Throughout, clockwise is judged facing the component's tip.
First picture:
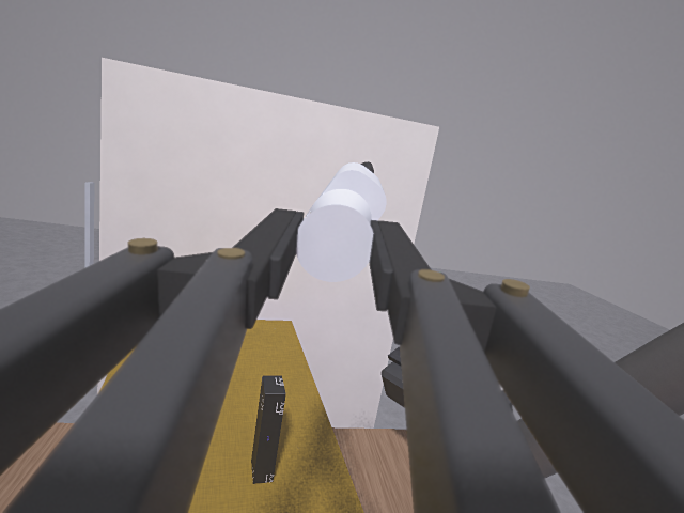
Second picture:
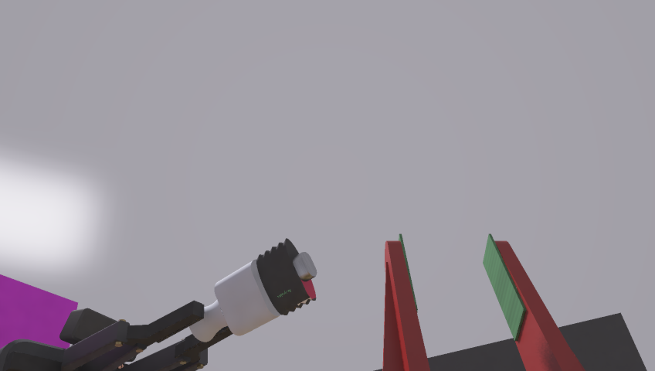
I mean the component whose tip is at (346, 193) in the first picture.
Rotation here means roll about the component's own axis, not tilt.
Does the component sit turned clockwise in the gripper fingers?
No
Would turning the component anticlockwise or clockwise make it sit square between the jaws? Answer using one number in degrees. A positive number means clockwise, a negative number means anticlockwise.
30
